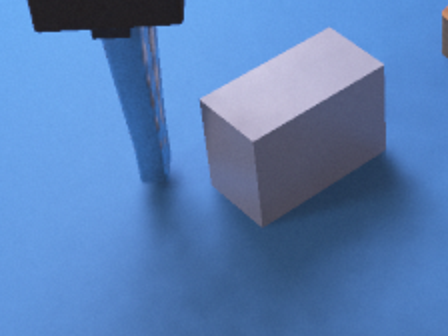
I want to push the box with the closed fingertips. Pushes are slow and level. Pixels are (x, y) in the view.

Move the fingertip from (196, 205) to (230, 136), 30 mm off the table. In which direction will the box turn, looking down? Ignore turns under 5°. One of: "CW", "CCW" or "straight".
CW
